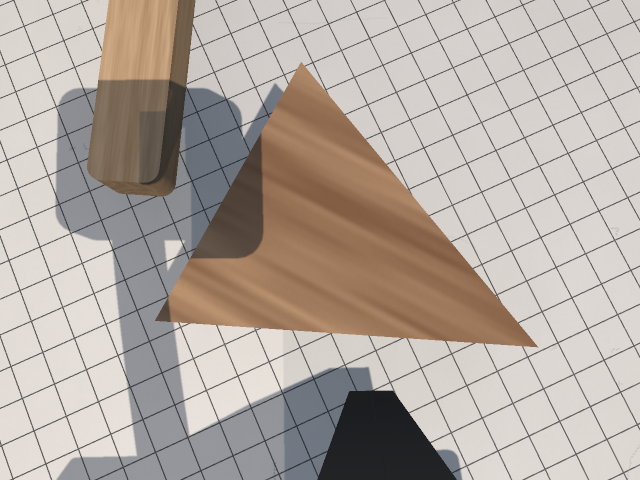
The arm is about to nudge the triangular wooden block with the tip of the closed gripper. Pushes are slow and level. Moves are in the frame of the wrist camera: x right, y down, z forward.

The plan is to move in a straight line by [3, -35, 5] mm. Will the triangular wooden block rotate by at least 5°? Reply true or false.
true

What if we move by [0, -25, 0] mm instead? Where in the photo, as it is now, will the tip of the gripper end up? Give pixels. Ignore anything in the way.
[370, 313]

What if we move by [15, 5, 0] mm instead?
[423, 419]

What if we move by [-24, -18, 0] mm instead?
[286, 338]

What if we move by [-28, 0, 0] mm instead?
[272, 401]
